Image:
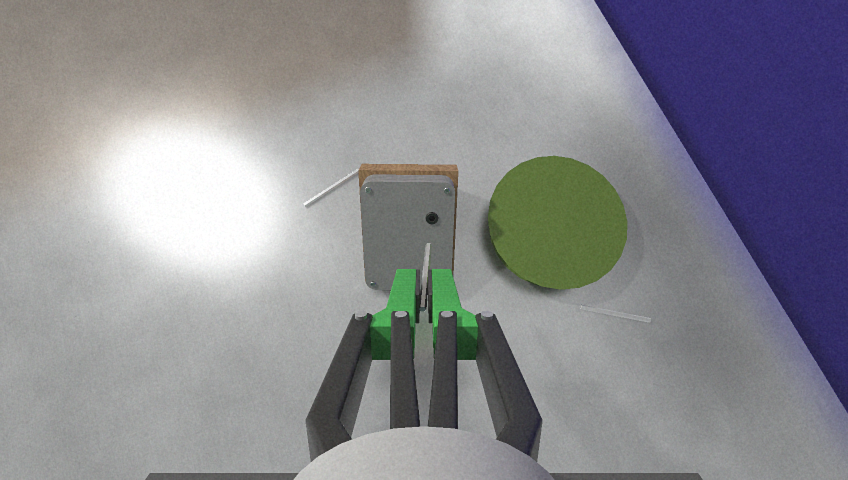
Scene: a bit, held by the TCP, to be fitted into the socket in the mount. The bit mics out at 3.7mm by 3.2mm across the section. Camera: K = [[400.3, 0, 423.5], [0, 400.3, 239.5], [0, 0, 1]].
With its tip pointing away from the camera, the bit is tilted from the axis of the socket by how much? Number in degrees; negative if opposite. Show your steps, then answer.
If it were straight, the bit would be seen about 26° from end-on
It's seen about 34° from end-on
Its tail end leans 34 - 26 = 8° farther from the camera, so its tip points closer to the camera
=> -8
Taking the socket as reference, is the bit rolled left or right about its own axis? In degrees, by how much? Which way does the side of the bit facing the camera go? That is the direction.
Hard to tell from this view: somewhere between 27° left and 19° right. I'd look again from closer, or from another side.
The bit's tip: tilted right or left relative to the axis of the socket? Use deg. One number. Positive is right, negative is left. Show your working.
Tip at (428, 245)
50 mm back along its center line: (422, 305)
If it were straight, that would be at (429, 293)
The difference has a component of 7.4 px left
At about 2.17 px/mm, that's 7.4 / 2.17 = 3.4 mm
Its tail end leans asin(3.4 / 50) = 4° that way, so its tip points right
=> 4
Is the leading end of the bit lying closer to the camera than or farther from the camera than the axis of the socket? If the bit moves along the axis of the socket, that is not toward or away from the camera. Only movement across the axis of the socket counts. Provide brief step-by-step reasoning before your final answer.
Tip at (428, 245), socket at (431, 218)
Gap along the axis ≈ 43.2 mm
Pushed straight in, it lands at (428, 216)
Its miss has a component of 2.3 px closer to the camera
Scale that way ≈ 1.39 px/mm
Offset = 2.3 / 1.39 = 1.7 mm
=> Closer
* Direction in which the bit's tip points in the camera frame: [0.06, -0.55, 0.83]
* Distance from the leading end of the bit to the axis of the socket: 3.0 mm
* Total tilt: 9°
